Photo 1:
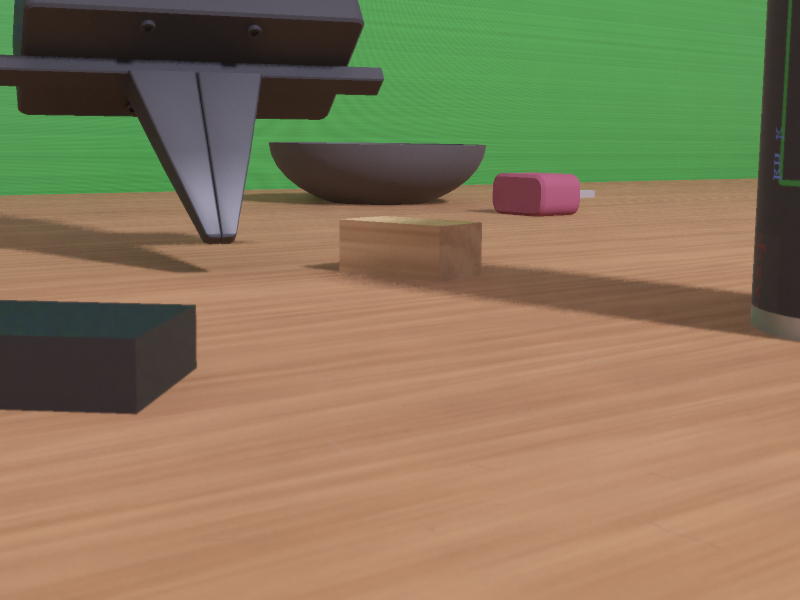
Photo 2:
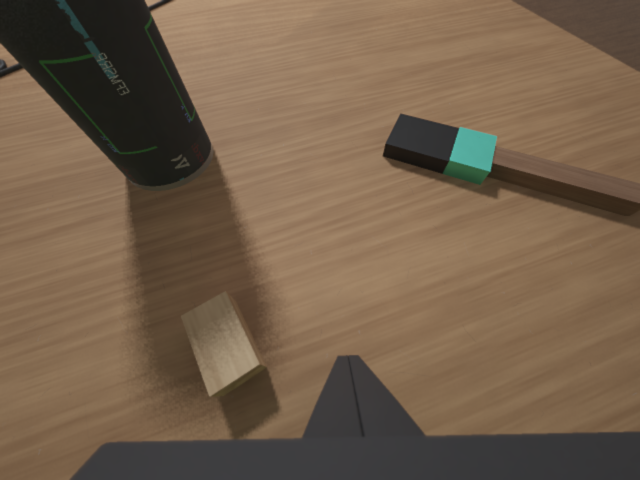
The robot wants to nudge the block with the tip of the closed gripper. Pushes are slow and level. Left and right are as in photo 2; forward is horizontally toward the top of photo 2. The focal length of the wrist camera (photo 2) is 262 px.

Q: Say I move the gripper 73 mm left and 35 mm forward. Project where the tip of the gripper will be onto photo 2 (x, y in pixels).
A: [204, 287]

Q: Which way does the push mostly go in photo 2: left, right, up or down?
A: left

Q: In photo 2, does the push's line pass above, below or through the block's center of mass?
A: Above it

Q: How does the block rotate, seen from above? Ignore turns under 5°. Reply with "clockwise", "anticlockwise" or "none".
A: anticlockwise
